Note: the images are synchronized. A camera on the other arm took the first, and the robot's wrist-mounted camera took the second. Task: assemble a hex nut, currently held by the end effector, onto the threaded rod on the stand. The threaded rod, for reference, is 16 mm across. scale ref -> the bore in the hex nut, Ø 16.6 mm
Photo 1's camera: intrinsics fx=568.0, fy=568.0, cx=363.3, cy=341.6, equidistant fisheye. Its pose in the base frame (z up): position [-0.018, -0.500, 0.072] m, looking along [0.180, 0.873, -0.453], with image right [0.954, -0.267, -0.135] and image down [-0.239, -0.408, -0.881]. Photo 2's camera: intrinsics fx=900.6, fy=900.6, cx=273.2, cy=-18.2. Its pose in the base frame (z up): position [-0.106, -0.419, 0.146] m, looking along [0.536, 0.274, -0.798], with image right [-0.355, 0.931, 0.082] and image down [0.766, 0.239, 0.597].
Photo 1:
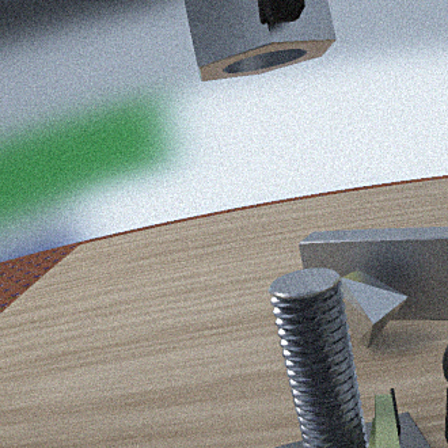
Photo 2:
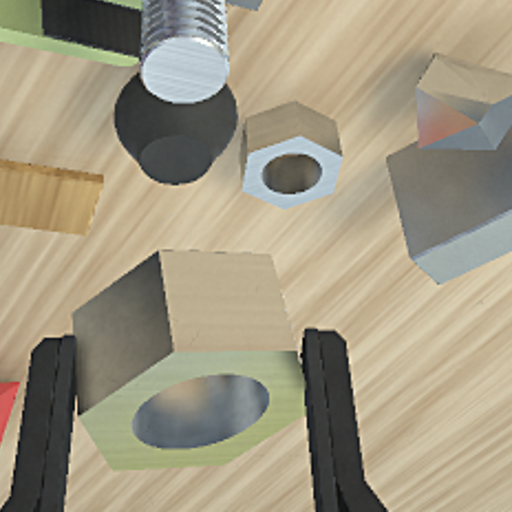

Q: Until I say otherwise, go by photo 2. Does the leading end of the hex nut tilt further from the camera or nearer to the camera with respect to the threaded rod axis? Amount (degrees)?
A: nearer, 1°
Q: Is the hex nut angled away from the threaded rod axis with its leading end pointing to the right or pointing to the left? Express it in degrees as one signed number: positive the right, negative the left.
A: -8
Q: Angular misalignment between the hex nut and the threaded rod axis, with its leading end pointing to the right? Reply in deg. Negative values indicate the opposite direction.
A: -8
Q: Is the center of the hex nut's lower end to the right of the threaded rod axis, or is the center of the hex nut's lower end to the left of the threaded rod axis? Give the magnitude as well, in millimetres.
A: 0 mm
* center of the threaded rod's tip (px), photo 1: x=303, y=280
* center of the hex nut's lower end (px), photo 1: x=265, y=61
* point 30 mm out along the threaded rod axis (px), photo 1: x=278, y=140
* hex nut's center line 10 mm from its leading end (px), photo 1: x=254, y=14
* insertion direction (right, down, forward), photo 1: [0.14, 0.88, 0.45]
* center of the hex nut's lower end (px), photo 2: x=184, y=312
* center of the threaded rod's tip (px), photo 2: x=184, y=72
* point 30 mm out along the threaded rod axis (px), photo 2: x=185, y=212
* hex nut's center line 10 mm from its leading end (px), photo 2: x=196, y=384
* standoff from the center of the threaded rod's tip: 46 mm
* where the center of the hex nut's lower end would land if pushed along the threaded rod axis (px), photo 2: x=184, y=72
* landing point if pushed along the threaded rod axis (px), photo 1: x=304, y=280
